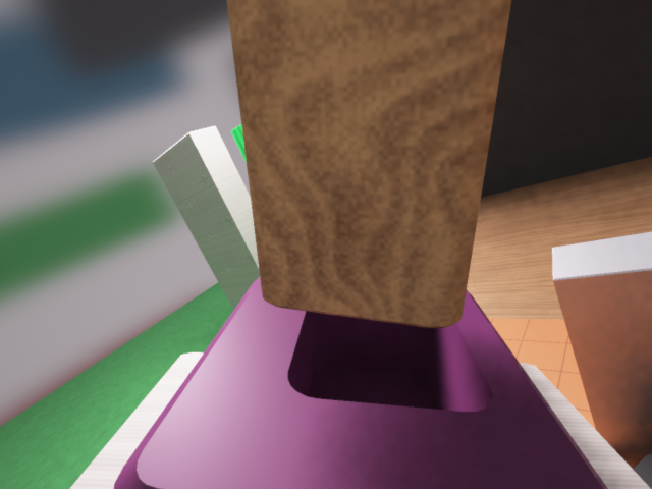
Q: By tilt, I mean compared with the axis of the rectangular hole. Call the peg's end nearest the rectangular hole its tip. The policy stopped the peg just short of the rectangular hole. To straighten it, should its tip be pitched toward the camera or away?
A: Its tip should be pitched toward the camera.
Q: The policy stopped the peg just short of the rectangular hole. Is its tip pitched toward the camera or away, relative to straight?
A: Its tip is pitched away from the camera.
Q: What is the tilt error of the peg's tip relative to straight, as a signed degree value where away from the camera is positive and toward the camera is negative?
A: +6.1°
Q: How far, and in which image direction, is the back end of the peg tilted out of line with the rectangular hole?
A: 2.1° to the left
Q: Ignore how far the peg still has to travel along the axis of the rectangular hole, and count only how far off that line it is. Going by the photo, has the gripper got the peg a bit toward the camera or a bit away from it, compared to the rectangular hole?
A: A bit toward the camera, 2 mm.
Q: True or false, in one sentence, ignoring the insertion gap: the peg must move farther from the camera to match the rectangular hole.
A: True, it must move farther from the camera.
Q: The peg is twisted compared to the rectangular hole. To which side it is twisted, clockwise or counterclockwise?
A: Clockwise
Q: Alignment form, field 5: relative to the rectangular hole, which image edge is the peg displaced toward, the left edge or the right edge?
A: Left edge
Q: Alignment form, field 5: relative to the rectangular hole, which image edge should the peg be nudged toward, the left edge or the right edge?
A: Right edge
